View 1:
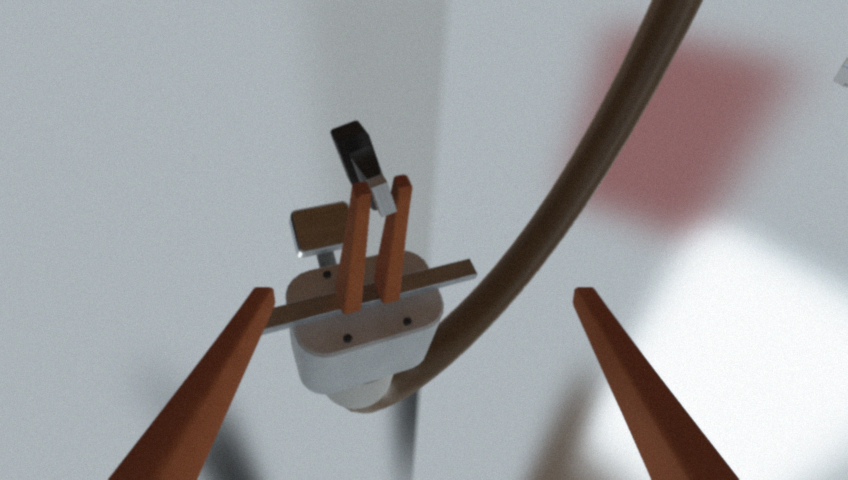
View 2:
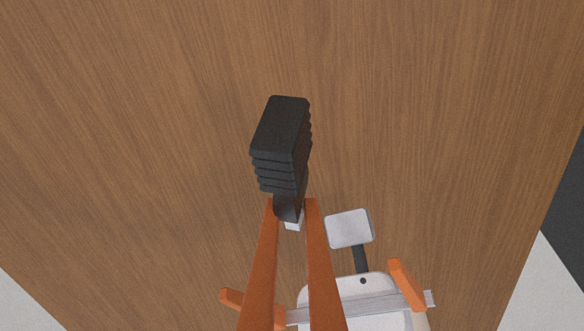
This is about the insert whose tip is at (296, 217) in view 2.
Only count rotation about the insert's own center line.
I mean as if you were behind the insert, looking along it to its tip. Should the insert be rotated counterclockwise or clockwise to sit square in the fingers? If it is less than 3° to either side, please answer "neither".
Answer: counterclockwise
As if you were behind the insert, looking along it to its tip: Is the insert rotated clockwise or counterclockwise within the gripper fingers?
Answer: clockwise
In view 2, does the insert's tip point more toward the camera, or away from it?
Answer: away
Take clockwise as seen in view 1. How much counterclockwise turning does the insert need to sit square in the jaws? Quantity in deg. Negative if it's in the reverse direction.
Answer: -14
